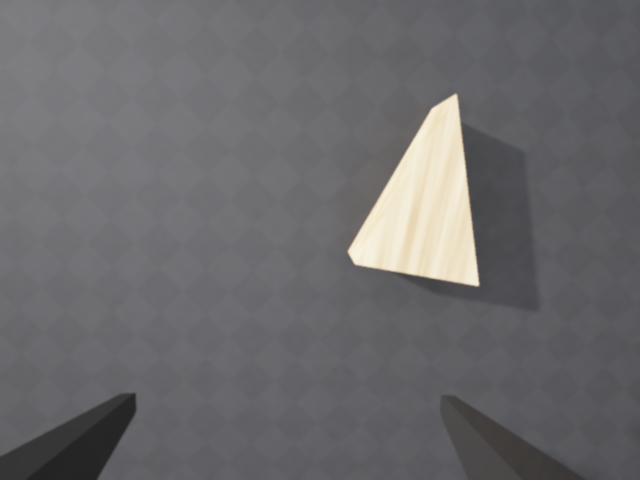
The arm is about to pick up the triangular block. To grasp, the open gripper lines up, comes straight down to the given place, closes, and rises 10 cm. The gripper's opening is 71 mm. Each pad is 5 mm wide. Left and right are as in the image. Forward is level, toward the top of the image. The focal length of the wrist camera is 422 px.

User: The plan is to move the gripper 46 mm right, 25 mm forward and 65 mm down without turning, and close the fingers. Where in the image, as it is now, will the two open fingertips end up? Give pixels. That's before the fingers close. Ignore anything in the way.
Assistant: (324, 251) and (509, 254)

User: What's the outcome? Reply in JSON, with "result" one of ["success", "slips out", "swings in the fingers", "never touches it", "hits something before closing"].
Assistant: {"result": "success"}

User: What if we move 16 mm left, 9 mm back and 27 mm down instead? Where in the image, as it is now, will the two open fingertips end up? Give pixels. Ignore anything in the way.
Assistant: (121, 383) and (359, 385)
